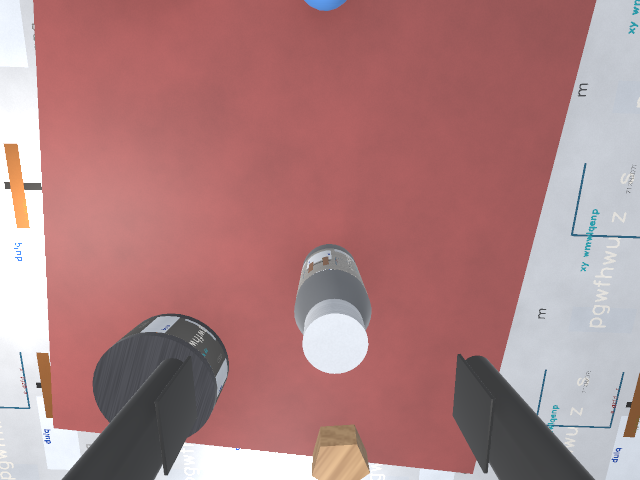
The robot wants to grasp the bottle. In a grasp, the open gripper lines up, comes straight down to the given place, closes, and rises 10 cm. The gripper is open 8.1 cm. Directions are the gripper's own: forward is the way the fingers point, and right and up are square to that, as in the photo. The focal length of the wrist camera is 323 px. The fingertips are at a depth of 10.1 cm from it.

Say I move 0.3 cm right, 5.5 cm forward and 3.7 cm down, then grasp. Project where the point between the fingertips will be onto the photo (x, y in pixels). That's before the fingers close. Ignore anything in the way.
(330, 381)

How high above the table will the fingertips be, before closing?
8.9 cm

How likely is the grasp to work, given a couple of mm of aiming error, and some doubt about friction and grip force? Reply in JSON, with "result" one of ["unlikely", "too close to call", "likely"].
{"result": "unlikely"}

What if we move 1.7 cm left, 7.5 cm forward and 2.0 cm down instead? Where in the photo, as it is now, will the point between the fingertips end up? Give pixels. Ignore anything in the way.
(292, 331)

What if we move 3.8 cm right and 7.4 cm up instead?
(465, 138)

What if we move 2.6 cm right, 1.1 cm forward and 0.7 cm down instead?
(399, 383)
